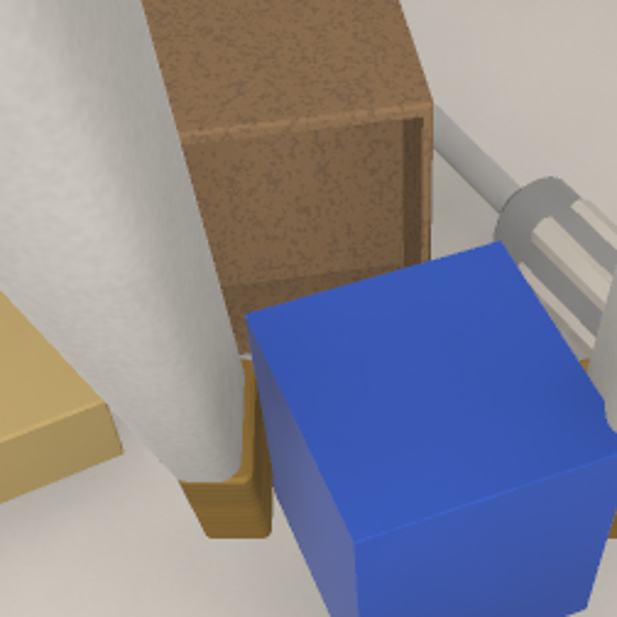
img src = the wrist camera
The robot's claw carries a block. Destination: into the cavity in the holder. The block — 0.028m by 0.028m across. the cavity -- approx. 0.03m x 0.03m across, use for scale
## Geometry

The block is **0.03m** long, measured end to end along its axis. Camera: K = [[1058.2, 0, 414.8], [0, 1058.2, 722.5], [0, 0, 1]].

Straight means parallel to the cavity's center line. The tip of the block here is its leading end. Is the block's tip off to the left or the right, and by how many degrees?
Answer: The left, 11.3°
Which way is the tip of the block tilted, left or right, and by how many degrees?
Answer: Left, 11.3 degrees
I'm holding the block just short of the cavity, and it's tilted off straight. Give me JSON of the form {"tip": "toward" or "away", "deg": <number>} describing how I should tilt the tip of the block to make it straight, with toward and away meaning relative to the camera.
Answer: {"tip": "away", "deg": 3.5}
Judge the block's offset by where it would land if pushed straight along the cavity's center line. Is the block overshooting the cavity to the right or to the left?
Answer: right
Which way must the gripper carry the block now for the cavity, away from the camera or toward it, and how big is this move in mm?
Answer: Away from the camera, 2.1 mm.
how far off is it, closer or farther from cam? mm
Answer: closer, 2.1 mm
